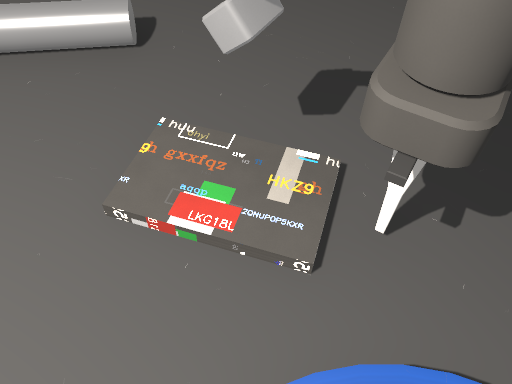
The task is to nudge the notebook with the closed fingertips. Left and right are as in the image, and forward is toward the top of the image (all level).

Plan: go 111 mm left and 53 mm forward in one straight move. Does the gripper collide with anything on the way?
Yes.
